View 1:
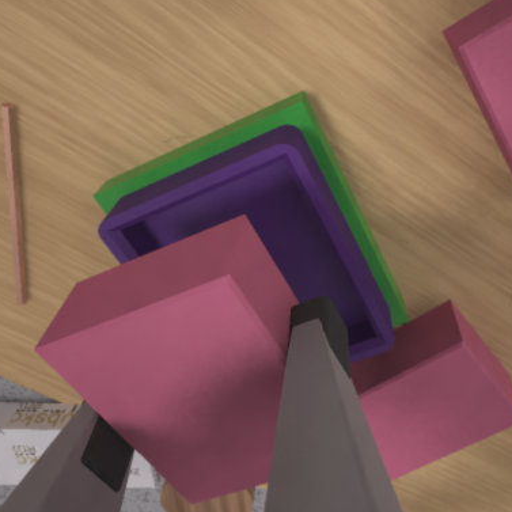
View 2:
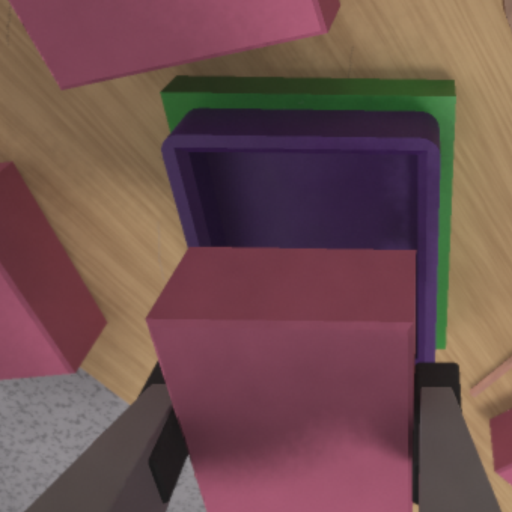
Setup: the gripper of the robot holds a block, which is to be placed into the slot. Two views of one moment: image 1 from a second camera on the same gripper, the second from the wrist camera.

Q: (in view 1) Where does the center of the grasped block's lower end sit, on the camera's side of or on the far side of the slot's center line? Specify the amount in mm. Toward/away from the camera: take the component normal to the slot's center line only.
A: 2 mm to the camera's side

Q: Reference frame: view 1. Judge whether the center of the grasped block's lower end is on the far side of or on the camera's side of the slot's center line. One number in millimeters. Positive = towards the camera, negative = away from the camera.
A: 2
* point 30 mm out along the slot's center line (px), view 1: (239, 365)
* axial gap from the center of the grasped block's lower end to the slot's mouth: 23 mm

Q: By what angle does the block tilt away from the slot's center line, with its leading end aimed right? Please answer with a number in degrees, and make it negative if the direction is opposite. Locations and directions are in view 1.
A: -1.4
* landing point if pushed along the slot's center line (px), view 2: (330, 288)

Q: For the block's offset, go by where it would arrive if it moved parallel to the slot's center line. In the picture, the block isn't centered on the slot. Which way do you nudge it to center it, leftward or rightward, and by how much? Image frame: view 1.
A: Rightward, 5 mm
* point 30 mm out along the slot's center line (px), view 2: (294, 363)
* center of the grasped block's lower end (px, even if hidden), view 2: (316, 354)
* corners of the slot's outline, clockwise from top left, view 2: (185, 155), (417, 158), (417, 364), (237, 363)
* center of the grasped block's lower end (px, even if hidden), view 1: (223, 335)
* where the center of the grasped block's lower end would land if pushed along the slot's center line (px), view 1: (238, 282)
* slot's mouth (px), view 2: (316, 273)
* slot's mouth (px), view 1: (255, 290)
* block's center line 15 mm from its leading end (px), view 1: (213, 381)
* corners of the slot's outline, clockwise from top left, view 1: (117, 234), (282, 162), (377, 341), (234, 389)
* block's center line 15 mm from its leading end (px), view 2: (304, 406)
